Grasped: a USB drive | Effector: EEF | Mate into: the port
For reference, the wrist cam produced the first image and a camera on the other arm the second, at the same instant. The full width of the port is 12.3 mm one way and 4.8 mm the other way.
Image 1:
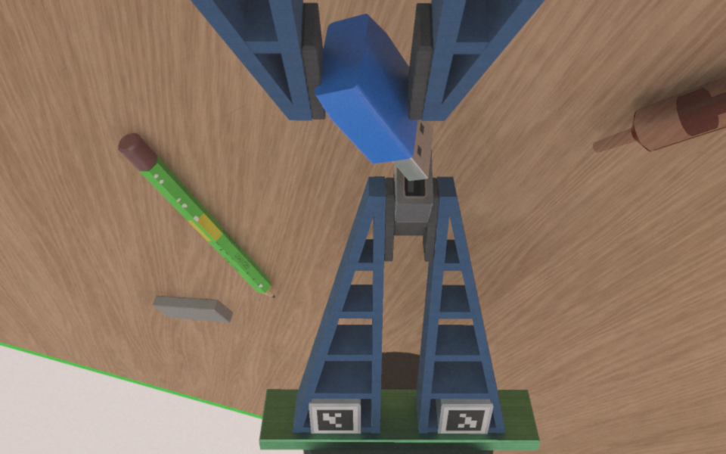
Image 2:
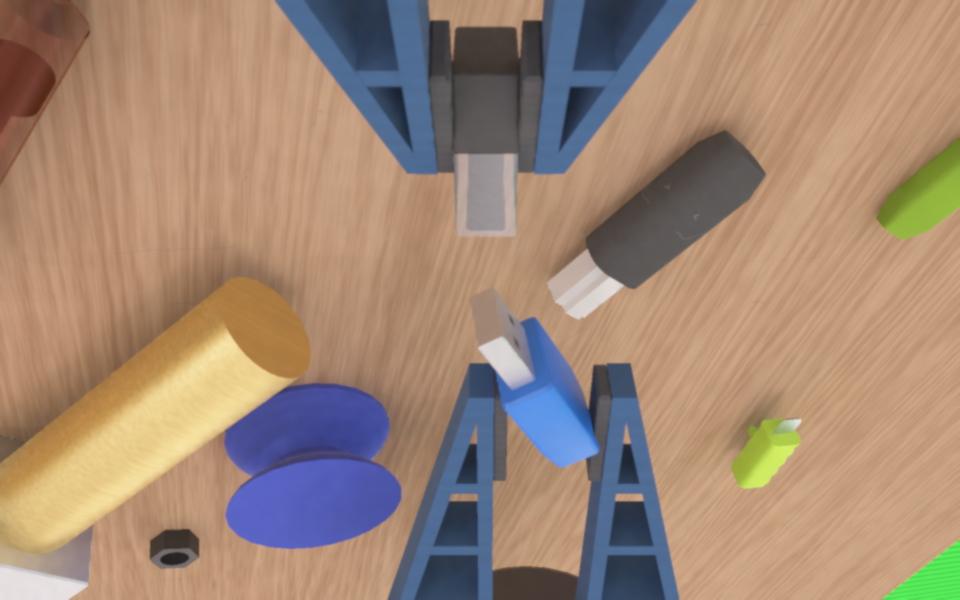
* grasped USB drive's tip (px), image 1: (421, 155)
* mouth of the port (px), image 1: (414, 172)
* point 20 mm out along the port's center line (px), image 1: (421, 133)
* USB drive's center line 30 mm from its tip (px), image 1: (353, 68)
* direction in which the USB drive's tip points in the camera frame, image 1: [0.46, 0.40, 0.79]
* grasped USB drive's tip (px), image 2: (485, 316)
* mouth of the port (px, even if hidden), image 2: (485, 206)
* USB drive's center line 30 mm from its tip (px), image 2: (561, 415)
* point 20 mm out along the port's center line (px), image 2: (485, 310)
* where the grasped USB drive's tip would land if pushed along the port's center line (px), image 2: (485, 221)
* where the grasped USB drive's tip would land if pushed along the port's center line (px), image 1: (415, 188)

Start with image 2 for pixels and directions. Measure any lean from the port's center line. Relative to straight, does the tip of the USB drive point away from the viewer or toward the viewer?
toward

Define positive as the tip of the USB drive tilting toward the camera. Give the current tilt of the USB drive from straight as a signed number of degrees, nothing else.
8

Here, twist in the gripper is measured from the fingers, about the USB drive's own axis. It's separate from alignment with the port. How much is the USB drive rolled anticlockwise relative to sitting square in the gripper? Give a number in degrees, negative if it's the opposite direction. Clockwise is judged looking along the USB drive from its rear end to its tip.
-8

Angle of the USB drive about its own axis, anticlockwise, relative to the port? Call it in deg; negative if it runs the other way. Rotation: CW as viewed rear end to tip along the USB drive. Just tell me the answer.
-6

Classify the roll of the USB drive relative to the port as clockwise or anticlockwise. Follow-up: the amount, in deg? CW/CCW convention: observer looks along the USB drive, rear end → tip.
clockwise, 6 deg

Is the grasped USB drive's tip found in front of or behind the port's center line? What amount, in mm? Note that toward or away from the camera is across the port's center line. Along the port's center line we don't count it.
in front, 4 mm

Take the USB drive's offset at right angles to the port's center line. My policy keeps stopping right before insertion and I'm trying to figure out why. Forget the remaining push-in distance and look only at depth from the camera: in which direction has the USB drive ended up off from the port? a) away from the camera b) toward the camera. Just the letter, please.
b

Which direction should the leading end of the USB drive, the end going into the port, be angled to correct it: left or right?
right

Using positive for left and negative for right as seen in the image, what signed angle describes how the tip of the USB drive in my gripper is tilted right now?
27°

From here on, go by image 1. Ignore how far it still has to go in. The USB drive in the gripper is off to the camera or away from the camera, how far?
To the camera, 4 mm.
